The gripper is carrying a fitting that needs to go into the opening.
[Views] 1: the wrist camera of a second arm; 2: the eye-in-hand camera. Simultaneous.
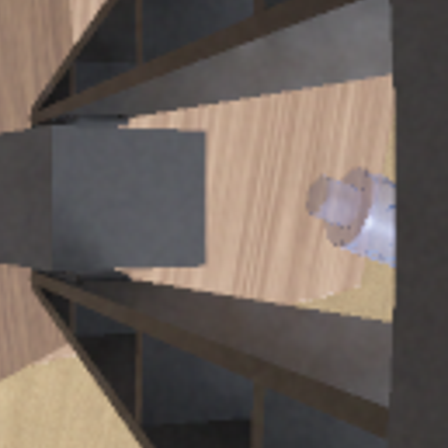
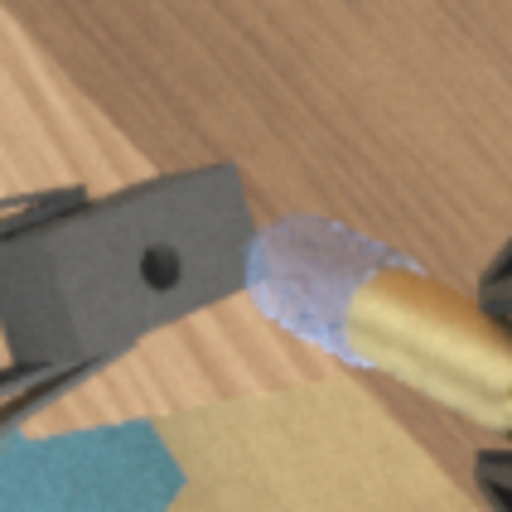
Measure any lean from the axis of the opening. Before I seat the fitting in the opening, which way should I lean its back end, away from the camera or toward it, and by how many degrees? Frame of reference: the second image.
Away from the camera, by 4 degrees.
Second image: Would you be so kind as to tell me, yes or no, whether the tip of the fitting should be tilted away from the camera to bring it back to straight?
No
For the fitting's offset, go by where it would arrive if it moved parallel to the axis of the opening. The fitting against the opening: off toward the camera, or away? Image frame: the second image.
toward the camera
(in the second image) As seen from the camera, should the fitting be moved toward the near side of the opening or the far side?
far
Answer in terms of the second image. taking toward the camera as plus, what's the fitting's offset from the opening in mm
+4 mm
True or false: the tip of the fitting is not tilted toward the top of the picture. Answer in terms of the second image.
False
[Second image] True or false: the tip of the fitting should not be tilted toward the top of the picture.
True
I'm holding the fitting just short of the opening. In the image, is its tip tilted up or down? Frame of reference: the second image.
Up
